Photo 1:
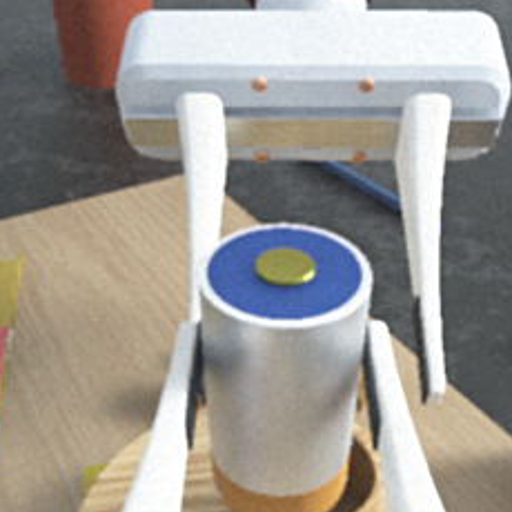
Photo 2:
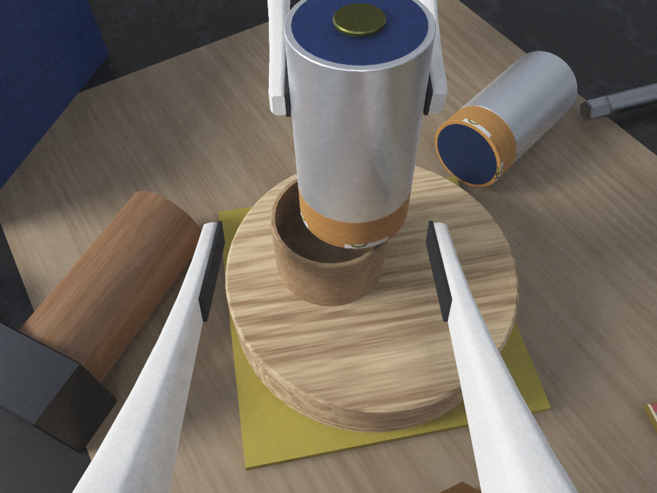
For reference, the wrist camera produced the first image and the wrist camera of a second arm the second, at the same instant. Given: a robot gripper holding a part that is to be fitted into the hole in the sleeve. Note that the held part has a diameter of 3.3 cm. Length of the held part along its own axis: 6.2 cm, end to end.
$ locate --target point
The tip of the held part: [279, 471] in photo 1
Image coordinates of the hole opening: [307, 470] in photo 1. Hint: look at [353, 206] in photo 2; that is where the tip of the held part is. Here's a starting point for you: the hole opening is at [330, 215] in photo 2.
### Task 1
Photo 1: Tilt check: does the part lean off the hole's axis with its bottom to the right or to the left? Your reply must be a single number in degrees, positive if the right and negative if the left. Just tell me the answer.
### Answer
-1
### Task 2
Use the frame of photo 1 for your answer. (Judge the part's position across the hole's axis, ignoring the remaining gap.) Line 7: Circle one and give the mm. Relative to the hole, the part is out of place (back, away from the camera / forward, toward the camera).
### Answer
Forward, toward the camera, 2.1 mm
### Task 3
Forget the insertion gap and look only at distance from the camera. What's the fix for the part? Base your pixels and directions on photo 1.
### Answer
Move it away from the camera.
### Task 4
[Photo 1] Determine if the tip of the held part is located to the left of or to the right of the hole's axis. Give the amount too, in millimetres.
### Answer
Left, 7.0 mm
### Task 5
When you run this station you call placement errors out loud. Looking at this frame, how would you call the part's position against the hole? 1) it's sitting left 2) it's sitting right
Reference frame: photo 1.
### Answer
1
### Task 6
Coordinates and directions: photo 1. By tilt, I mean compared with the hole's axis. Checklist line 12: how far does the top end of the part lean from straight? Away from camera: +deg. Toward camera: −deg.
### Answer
-3°
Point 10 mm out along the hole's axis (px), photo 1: [308, 443]
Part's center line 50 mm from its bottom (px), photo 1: [283, 314]
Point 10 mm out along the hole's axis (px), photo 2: [331, 195]
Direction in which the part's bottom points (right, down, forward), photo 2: [0.02, 0.58, 0.81]
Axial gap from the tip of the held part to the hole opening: 2.1 mm
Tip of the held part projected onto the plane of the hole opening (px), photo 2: [353, 210]
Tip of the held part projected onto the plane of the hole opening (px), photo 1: [279, 476]
